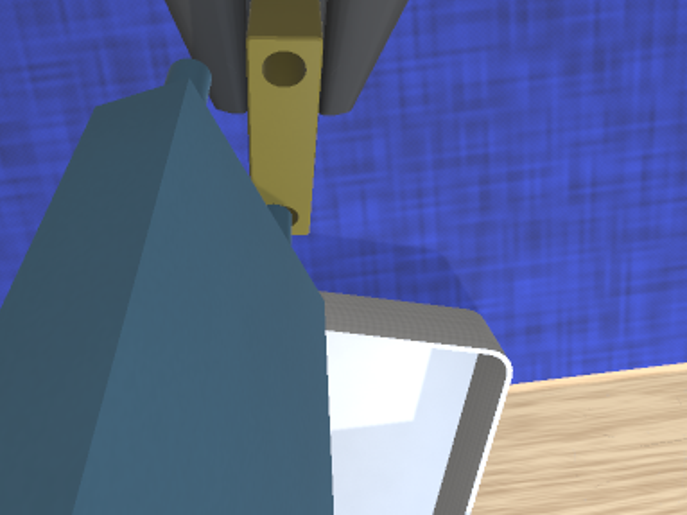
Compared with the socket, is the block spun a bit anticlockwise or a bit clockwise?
anticlockwise
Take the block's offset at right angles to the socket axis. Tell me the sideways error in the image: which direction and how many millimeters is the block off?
Left, 8.1 mm
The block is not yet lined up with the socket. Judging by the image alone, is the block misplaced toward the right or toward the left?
Toward the left
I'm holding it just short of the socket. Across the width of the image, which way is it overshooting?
To the left.
